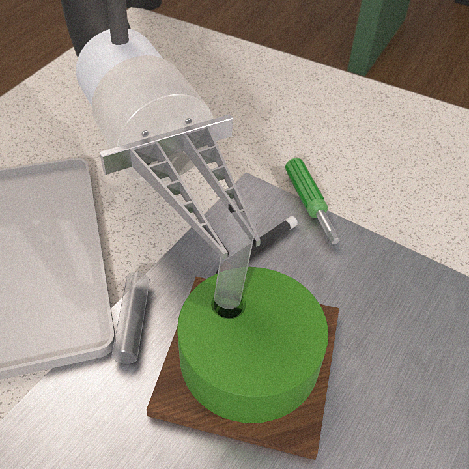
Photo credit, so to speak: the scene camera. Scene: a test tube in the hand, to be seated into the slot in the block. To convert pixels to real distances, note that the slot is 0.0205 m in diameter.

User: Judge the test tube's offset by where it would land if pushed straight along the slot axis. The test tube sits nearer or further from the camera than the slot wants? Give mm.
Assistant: Further, 1.8 mm.
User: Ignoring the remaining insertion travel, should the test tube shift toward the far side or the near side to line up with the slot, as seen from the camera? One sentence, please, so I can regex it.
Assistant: It should shift toward the near side.
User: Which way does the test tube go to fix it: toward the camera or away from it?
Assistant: Toward the camera, 1.8 mm.
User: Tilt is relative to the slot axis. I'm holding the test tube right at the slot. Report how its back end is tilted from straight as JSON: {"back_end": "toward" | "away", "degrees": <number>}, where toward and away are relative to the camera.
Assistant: {"back_end": "away", "degrees": 7}
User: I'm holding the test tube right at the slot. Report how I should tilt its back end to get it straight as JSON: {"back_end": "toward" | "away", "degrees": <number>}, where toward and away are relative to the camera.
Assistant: {"back_end": "toward", "degrees": 7}
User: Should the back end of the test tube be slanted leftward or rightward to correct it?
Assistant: It should be slanted leftward.
